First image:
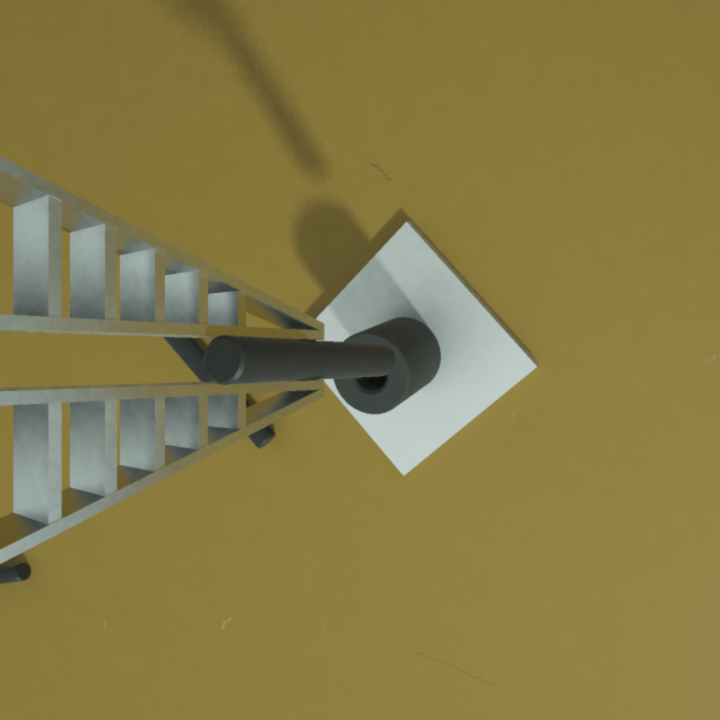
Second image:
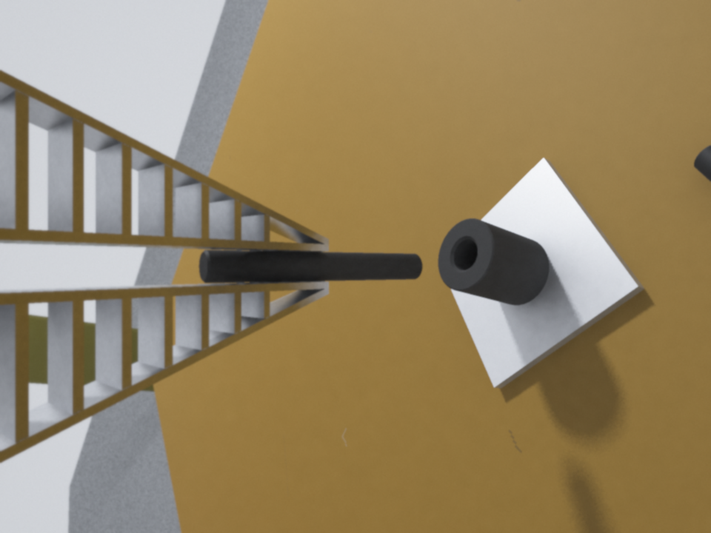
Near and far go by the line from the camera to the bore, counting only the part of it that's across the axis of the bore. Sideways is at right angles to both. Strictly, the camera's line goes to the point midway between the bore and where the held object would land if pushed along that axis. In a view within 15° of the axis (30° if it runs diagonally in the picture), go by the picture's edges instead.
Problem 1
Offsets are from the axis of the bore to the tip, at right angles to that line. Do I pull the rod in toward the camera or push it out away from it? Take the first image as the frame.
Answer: Push it out away from the camera, 10 mm.

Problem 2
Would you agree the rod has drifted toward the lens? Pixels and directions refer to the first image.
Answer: Yes

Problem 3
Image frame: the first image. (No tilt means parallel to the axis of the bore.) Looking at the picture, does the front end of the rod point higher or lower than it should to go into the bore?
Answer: lower

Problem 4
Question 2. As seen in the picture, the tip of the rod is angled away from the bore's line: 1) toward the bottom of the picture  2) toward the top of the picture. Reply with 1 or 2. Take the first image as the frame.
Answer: 1

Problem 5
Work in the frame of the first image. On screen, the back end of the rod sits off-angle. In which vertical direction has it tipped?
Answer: Up

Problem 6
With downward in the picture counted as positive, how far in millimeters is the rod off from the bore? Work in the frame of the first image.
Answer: -2 mm

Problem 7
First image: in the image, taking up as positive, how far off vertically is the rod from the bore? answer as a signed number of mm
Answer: +2 mm

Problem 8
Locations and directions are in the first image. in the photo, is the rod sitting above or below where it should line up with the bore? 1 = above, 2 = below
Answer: 1

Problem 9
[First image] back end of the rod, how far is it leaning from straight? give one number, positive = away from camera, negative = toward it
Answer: -6°

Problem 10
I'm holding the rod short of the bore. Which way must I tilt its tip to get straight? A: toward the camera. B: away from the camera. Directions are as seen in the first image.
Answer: A
